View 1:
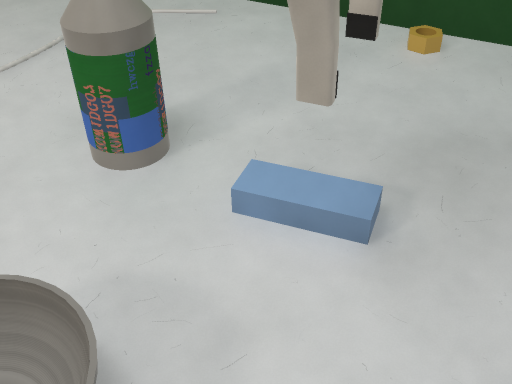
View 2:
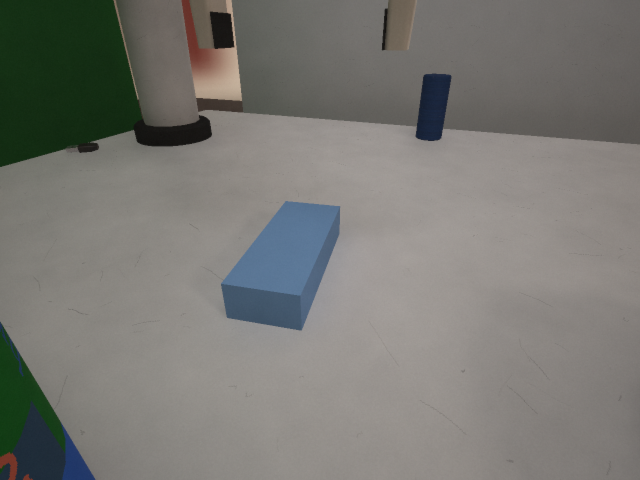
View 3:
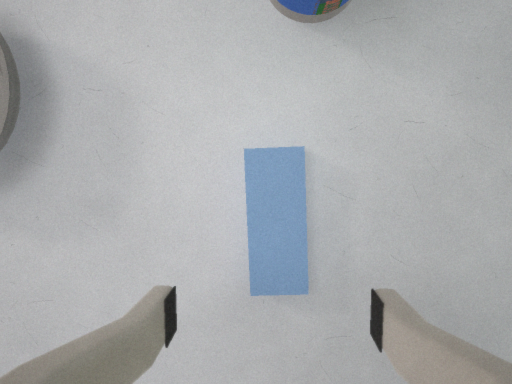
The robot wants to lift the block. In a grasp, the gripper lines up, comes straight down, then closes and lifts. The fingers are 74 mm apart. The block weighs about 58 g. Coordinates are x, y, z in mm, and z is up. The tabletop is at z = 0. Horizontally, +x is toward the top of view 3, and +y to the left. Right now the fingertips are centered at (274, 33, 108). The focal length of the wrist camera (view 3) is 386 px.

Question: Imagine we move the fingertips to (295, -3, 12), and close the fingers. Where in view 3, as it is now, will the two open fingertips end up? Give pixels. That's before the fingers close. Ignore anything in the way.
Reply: (271, 213) and (391, 214)

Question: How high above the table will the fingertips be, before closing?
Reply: 12 mm

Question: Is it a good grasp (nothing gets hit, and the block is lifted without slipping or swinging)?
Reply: No.

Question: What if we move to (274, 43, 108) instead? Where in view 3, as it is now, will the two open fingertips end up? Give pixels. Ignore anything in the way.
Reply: (149, 307) and (342, 310)

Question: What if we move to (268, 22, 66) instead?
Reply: (218, 285) and (370, 287)

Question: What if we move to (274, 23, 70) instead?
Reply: (217, 275) and (371, 277)

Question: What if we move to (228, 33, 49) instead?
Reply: (205, 343) and (340, 346)

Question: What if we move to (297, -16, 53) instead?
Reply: (295, 222) and (442, 223)

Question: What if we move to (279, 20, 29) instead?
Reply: (231, 244) and (359, 246)

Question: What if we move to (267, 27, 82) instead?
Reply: (203, 298) and (367, 301)
